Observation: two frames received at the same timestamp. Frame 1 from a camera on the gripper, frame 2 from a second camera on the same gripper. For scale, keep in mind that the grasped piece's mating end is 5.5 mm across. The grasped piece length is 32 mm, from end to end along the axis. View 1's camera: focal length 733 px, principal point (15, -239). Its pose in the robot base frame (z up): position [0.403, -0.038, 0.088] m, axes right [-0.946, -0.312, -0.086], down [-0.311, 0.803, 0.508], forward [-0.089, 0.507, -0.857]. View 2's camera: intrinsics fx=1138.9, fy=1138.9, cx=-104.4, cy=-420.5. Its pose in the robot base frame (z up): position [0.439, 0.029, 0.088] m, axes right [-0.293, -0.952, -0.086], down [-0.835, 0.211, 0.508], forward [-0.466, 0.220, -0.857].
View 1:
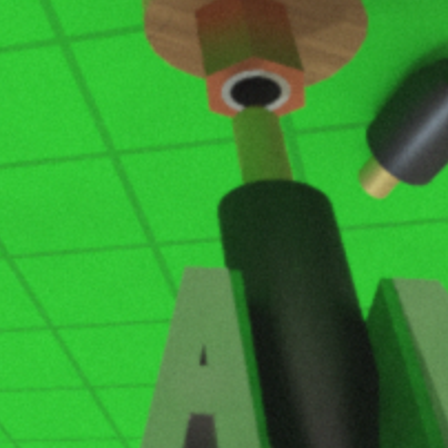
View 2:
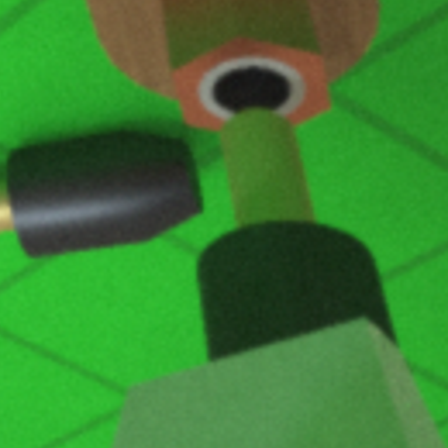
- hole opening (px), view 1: (255, 92)
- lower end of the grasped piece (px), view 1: (254, 115)
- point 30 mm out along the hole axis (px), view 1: (322, 398)
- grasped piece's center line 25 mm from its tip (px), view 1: (308, 372)
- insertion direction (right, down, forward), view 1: [0.09, -0.51, 0.86]
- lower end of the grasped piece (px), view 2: (255, 122)
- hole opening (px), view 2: (251, 90)
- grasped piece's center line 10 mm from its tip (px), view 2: (282, 255)
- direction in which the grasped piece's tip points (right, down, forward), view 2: [0.09, -0.51, 0.86]
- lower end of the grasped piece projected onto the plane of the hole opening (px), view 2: (247, 84)
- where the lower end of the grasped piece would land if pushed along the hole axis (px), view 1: (249, 91)
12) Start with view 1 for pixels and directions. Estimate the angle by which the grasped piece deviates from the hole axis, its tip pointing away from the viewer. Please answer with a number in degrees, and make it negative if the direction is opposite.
0
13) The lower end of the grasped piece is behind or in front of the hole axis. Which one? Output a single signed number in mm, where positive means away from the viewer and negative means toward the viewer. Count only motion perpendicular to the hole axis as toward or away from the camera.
-0.3
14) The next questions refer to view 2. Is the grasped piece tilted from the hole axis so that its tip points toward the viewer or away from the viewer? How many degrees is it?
0°
